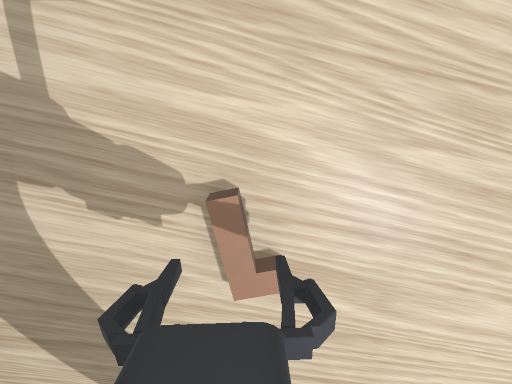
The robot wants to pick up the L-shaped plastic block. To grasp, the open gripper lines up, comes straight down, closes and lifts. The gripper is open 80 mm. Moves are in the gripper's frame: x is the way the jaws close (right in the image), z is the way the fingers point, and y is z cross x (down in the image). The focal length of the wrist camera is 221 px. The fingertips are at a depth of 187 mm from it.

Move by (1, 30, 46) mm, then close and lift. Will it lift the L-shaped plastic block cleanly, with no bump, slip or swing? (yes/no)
no
